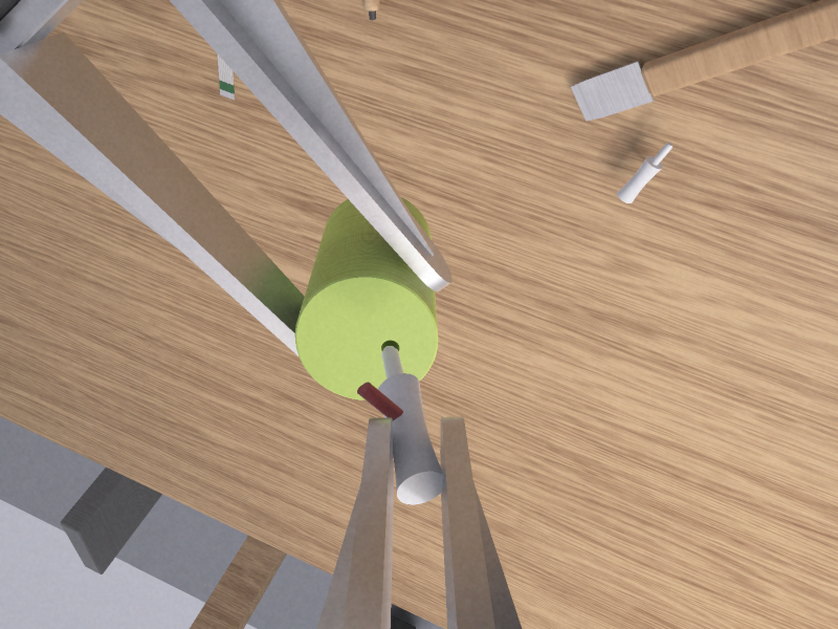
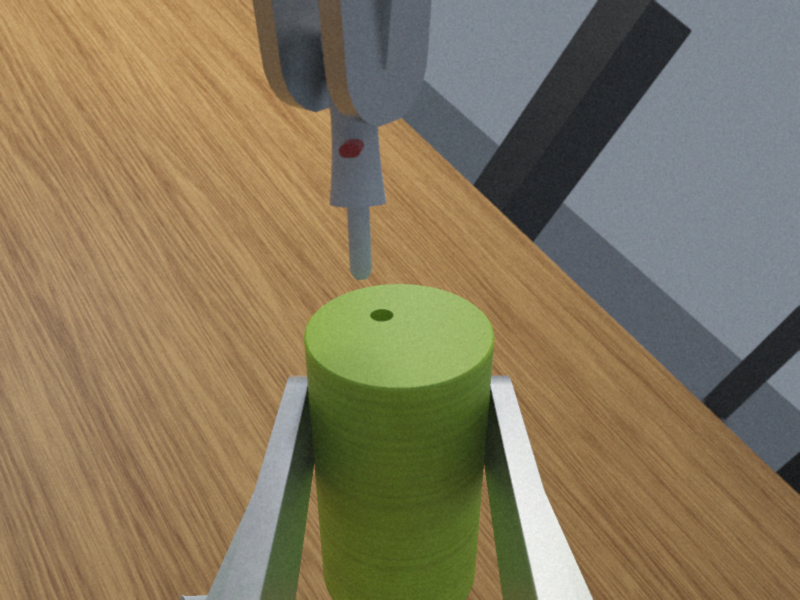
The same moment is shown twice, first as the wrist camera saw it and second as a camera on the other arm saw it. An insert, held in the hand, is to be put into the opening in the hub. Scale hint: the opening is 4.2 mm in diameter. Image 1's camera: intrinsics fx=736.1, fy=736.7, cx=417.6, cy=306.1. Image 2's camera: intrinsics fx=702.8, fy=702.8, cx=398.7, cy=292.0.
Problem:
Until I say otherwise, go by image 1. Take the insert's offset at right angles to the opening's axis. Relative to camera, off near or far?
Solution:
Near
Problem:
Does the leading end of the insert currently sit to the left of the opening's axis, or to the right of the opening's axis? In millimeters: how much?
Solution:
0.3 mm left
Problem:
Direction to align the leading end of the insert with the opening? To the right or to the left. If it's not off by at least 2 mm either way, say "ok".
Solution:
ok
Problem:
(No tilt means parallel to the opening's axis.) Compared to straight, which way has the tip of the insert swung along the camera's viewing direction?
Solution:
Toward the camera
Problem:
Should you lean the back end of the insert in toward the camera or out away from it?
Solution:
toward
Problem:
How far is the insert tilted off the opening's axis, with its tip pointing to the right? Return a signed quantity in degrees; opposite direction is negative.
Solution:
-10.5
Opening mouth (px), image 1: [390, 348]
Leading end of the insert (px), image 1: [389, 350]
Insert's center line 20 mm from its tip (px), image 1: [404, 416]
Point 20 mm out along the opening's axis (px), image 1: [387, 397]
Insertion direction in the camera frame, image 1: [-0.01, -0.45, 0.90]
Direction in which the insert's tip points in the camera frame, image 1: [-0.18, -0.59, 0.79]
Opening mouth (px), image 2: [381, 315]
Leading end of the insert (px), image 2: [361, 278]
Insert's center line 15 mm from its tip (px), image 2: [357, 186]
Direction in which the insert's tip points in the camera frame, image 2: [0.03, 0.96, 0.28]
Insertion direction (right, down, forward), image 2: [0.00, 0.86, 0.51]
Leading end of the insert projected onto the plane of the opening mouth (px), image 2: [362, 327]
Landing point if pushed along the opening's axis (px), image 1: [390, 328]
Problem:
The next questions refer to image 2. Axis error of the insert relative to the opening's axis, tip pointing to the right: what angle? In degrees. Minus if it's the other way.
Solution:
+1.0
